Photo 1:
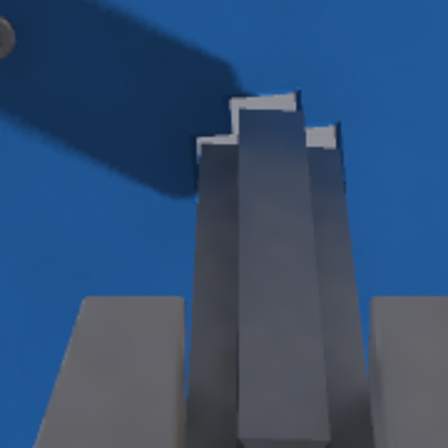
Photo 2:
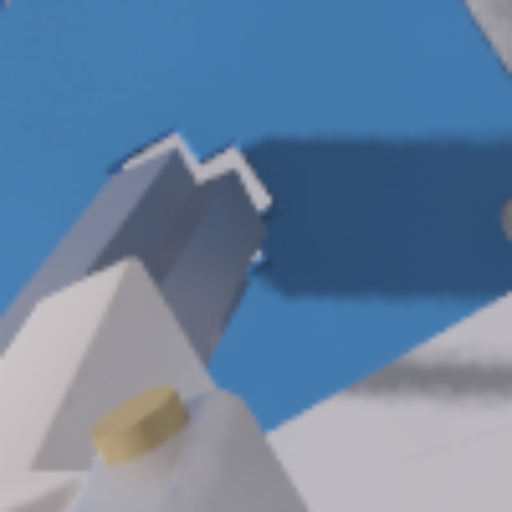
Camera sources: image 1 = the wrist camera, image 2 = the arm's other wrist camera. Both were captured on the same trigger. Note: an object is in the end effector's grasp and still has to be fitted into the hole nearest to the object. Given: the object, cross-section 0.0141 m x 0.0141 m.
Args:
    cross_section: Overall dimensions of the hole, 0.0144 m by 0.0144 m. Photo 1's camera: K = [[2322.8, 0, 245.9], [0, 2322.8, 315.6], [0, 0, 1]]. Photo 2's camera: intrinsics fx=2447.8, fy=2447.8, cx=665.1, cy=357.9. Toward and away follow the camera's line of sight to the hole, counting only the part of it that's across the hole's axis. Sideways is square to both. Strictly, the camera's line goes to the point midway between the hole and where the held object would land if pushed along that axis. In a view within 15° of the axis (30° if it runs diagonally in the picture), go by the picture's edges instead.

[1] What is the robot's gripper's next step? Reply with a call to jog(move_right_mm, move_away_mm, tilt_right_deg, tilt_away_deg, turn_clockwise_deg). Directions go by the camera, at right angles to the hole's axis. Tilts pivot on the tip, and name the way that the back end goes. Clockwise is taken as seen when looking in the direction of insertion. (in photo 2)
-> jog(0.0, 0.0, 1, 1, -7)
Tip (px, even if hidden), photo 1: (268, 173)
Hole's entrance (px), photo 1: (268, 164)
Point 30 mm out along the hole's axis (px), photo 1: (270, 263)
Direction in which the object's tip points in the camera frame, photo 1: [0.00, -0.39, 0.92]
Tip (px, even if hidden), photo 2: (184, 226)
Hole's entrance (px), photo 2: (189, 217)
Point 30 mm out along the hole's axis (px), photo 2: (127, 331)
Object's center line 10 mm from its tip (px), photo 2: (162, 259)
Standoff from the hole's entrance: 2.8 mm
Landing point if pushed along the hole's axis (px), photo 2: (189, 217)
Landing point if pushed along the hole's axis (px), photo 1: (268, 165)
